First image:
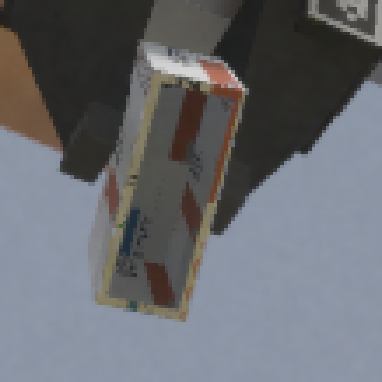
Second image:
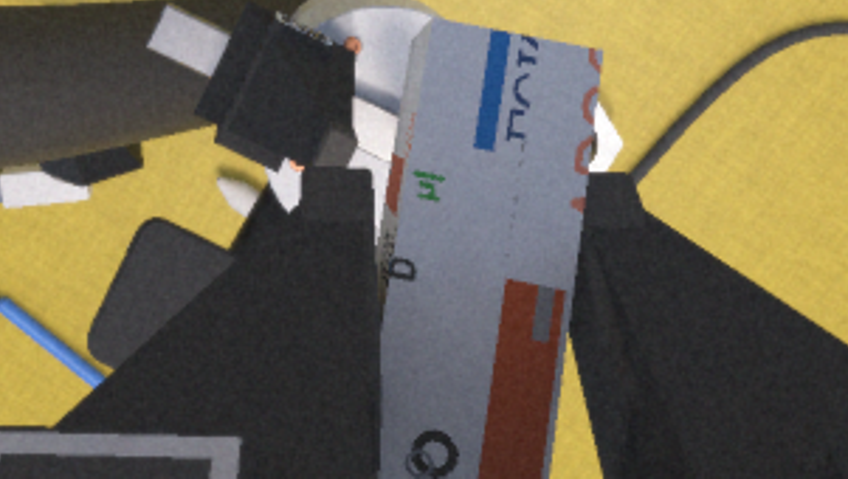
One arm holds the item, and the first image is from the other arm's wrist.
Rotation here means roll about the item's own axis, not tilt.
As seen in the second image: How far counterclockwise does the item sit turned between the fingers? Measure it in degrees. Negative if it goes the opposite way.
-9.9
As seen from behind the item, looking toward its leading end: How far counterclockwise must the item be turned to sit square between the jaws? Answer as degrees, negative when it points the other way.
9.9
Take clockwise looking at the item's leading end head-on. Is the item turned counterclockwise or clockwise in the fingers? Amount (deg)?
Counterclockwise, 9.9°
